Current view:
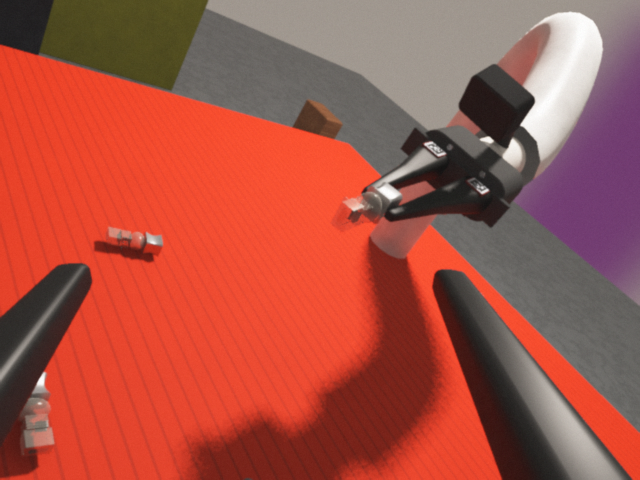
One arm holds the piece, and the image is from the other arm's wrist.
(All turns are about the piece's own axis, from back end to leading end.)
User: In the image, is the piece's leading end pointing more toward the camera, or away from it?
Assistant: Toward
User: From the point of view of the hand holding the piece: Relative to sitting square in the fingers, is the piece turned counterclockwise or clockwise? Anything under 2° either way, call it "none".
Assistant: Clockwise
